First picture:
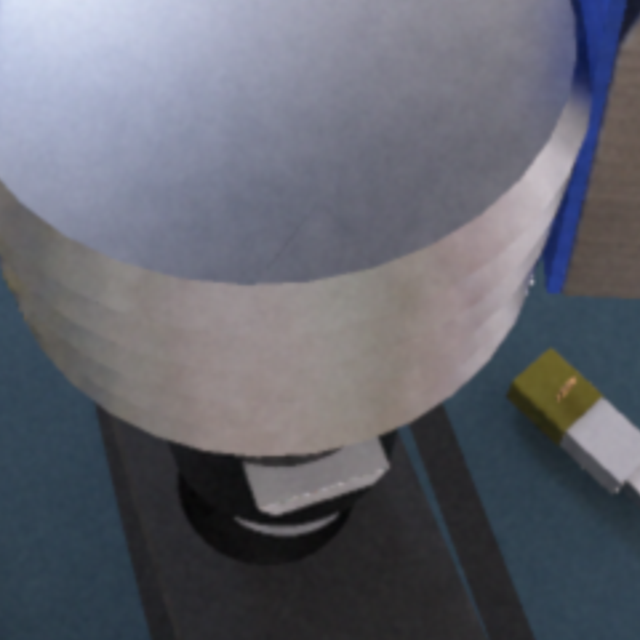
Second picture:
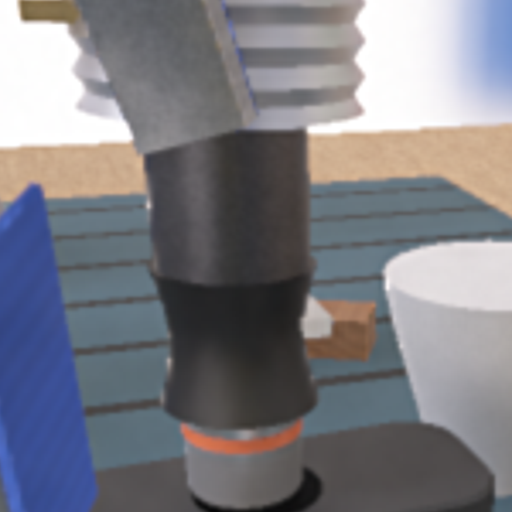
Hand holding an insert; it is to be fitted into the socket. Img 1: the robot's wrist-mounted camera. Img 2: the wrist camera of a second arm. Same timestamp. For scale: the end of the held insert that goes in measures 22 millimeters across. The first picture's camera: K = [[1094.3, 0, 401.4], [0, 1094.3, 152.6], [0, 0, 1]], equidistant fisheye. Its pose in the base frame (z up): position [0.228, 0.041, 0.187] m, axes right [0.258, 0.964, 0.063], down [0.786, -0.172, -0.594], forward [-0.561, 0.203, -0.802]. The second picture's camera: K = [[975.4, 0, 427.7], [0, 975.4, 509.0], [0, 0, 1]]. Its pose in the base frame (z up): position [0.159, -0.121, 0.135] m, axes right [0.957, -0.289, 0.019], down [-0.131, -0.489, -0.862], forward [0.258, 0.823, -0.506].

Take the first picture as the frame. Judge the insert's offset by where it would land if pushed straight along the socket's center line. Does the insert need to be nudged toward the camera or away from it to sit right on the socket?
Toward it
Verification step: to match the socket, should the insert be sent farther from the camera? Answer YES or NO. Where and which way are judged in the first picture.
NO
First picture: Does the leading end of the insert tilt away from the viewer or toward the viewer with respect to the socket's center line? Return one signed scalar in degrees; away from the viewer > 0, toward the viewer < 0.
1
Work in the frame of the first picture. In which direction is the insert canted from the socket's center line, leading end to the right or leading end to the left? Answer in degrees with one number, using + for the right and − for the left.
-1
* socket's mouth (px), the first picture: [267, 479]
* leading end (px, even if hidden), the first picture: [284, 461]
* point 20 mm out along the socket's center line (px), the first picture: [259, 425]
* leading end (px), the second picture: [246, 481]
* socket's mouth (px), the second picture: [258, 489]
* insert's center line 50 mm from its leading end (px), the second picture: [231, 221]
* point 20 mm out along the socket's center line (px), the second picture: [250, 393]
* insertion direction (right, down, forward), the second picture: [-0.02, 0.86, 0.51]
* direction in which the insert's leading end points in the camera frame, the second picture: [-0.04, 0.87, 0.49]
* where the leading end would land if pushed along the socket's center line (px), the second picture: [246, 483]
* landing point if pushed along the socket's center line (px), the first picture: [284, 462]
